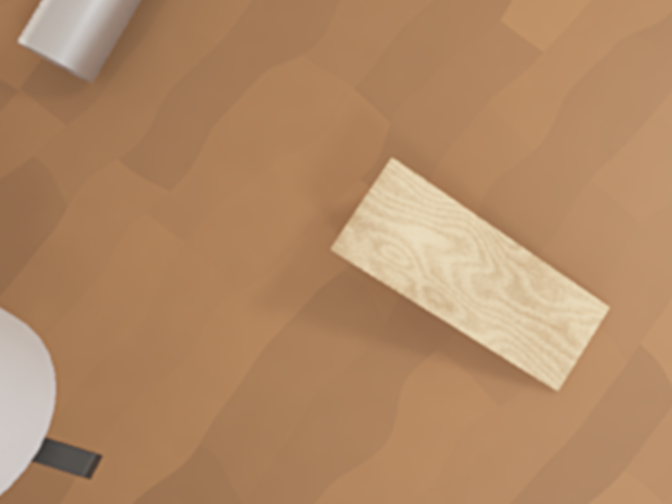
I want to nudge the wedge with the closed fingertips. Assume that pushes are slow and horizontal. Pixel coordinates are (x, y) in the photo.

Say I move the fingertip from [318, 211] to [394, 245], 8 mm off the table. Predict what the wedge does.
It slides along with almost no turn.
